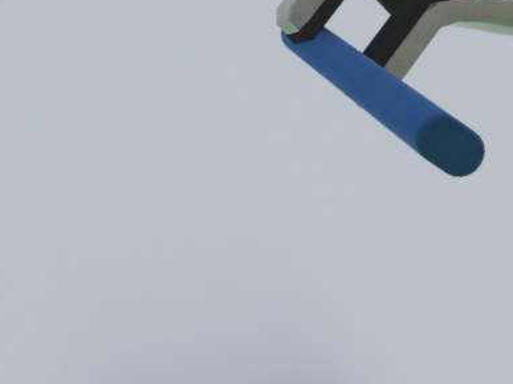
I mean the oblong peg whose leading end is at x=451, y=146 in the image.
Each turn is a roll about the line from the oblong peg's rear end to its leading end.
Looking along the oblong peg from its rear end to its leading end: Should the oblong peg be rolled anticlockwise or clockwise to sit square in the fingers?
Anticlockwise

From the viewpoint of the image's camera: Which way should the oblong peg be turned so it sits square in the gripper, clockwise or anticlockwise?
Clockwise

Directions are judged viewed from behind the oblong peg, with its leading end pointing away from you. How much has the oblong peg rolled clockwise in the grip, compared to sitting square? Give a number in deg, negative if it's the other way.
11
